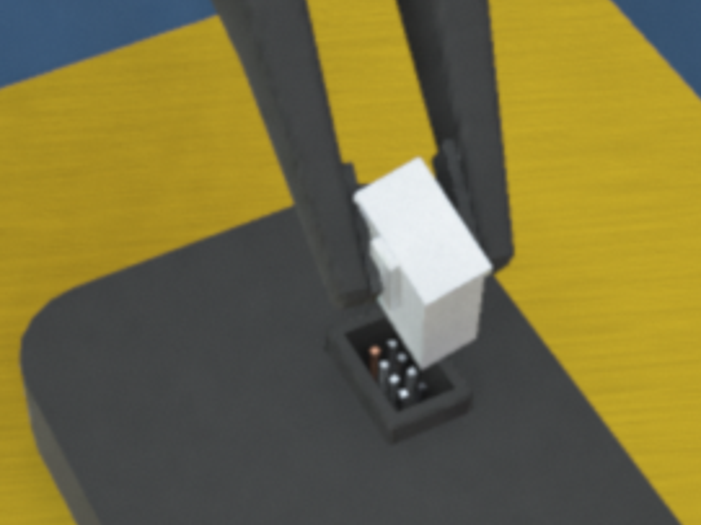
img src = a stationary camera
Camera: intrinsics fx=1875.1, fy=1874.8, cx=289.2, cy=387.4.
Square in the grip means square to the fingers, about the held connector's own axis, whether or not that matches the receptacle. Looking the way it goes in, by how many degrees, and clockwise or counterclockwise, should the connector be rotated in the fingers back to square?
It should be rotated 16° clockwise back to square.
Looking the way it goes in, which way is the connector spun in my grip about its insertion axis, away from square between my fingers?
Counterclockwise
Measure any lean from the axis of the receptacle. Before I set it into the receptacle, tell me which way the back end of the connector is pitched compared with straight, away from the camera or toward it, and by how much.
Toward the camera by 22°
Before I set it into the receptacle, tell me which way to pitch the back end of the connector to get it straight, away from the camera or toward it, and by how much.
Away from the camera by 22°
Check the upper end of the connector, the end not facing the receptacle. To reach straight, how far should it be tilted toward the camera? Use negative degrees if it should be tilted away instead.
-22°
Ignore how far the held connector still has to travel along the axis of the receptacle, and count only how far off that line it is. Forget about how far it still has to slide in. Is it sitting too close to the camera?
No
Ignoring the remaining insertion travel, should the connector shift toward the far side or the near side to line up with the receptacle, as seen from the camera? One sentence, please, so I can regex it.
It should shift toward the near side.
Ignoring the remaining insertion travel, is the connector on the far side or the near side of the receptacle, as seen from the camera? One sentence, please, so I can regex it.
It is on the far side.
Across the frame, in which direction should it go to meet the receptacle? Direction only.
left
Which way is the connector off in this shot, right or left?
It's off to the right.
